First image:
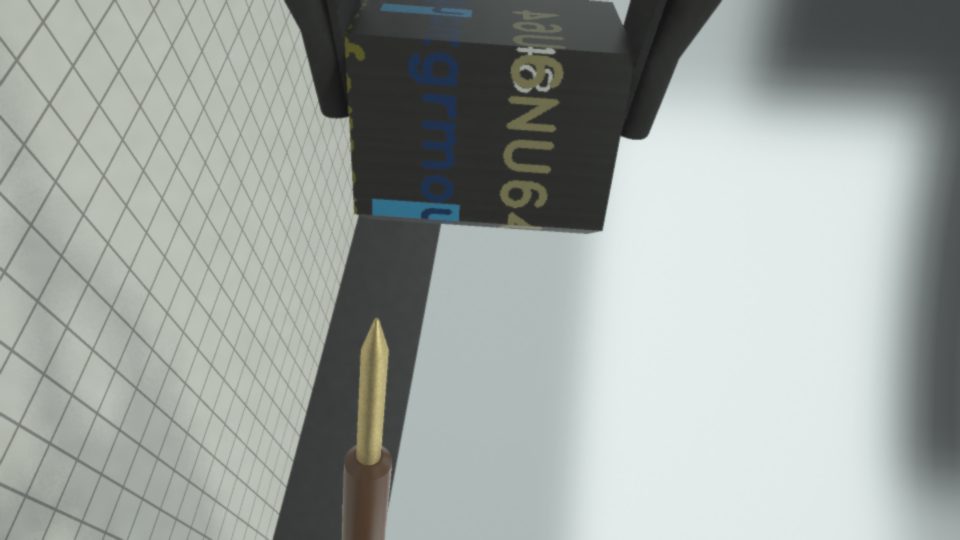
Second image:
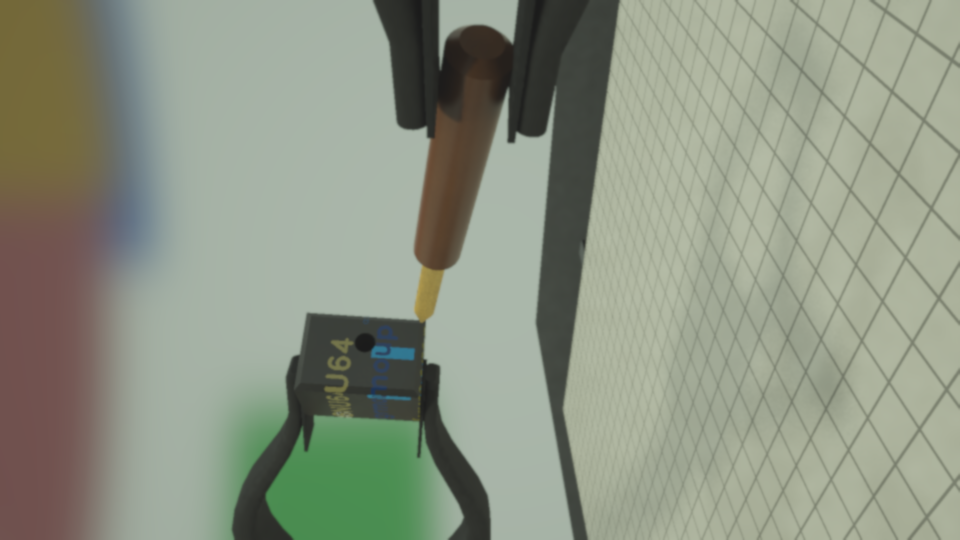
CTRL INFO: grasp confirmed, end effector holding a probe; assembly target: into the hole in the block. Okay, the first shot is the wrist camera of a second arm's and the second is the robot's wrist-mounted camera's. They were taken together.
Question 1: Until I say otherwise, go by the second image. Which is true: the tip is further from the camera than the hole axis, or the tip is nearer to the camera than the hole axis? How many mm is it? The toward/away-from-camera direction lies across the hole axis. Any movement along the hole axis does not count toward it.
nearer, 6.5 mm
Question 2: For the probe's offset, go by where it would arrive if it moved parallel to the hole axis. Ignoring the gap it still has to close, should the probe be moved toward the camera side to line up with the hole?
No
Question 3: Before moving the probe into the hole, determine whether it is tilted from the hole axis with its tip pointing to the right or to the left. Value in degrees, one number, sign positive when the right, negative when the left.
-4
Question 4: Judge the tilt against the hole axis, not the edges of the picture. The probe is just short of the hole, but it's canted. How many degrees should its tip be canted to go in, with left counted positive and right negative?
-4°
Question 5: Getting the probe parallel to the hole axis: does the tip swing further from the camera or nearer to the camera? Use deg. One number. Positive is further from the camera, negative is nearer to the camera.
-1
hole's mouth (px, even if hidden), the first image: (477, 182)
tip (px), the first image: (376, 319)
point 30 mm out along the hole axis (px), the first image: (468, 317)
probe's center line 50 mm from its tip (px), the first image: (366, 484)
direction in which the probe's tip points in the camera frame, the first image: [0.14, -0.80, -0.58]
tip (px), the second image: (421, 321)
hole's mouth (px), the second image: (365, 342)
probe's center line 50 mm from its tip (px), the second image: (441, 230)
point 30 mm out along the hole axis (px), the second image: (358, 302)
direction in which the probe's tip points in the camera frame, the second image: [-0.16, 0.44, 0.88]
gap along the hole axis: 28.9 mm
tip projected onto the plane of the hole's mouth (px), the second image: (420, 357)
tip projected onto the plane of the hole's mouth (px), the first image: (372, 186)
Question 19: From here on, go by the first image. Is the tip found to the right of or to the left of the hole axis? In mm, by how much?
left, 17.8 mm
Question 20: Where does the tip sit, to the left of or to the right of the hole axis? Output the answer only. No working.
left
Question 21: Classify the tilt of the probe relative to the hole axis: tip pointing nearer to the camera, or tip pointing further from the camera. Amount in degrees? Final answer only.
0°
